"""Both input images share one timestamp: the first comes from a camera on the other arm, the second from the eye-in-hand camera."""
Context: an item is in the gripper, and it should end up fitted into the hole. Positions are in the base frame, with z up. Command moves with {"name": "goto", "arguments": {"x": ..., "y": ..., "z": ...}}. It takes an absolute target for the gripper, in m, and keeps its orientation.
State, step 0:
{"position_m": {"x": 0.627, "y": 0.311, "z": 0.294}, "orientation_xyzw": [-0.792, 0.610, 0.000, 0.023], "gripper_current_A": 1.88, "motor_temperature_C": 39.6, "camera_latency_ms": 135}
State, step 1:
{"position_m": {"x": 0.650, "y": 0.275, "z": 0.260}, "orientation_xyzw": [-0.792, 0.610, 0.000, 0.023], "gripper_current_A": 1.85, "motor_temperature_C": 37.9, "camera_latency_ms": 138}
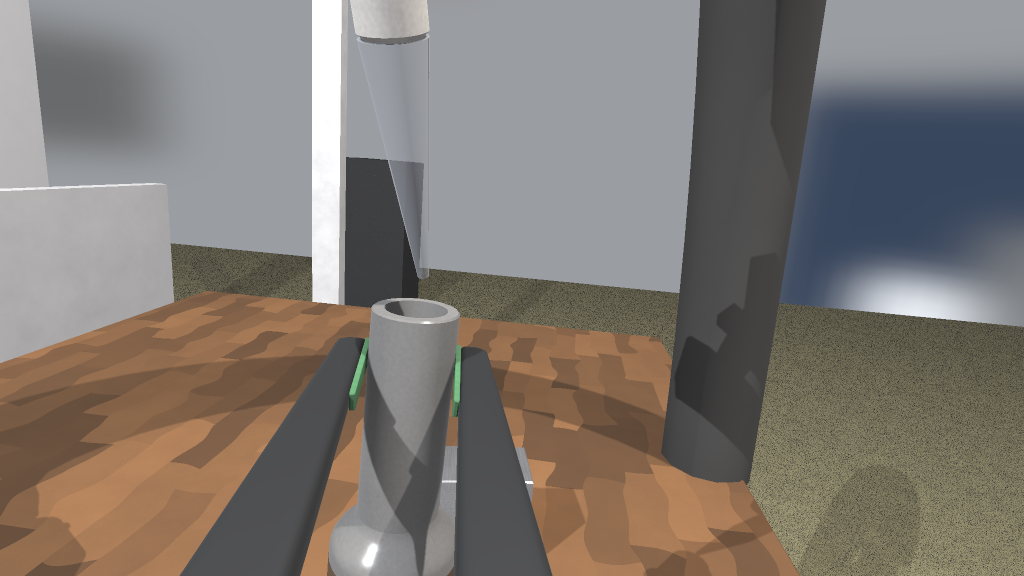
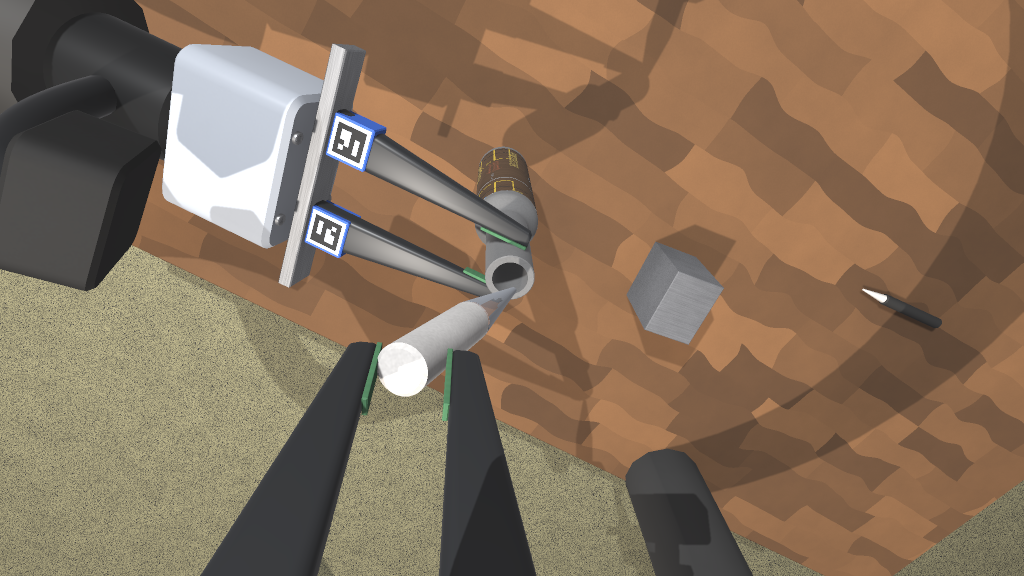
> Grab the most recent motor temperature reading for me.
37.9 C

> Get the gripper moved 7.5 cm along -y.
{"name": "goto", "arguments": {"x": 0.650, "y": 0.200, "z": 0.260}}
